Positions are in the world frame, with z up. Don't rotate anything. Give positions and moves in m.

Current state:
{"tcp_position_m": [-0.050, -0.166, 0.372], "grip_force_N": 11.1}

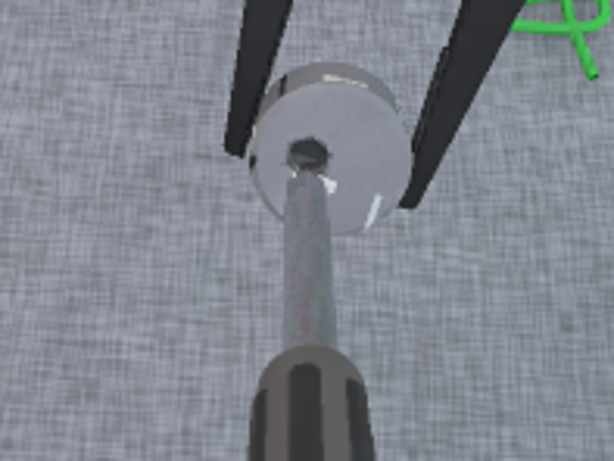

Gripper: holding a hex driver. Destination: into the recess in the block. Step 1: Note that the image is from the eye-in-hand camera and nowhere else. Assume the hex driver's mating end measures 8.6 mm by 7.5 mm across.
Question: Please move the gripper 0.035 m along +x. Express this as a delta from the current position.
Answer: [0.035, 0.000, 0.000]
